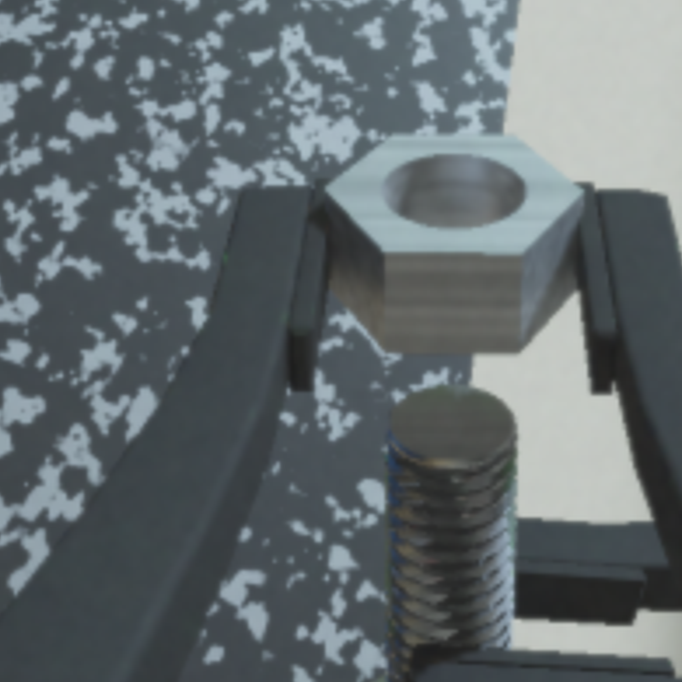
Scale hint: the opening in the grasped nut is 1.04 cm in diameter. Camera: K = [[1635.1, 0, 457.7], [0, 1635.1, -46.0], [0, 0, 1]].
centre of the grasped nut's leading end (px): (453, 290)
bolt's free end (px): (451, 420)
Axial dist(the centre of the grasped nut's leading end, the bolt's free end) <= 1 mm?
no
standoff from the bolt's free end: 8.7 mm
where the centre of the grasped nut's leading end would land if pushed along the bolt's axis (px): (451, 390)
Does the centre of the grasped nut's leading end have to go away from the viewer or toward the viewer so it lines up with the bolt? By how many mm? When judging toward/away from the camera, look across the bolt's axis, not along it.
toward, 3.7 mm
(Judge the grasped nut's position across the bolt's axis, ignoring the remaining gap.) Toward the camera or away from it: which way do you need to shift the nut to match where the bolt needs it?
Toward
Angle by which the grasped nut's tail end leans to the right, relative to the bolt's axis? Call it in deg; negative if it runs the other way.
0
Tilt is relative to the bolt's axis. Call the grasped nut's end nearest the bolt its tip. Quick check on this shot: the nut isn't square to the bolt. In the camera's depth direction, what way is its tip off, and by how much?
Away from the camera, 3°
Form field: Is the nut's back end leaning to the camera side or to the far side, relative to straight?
The back end leans 3° to the camera side.
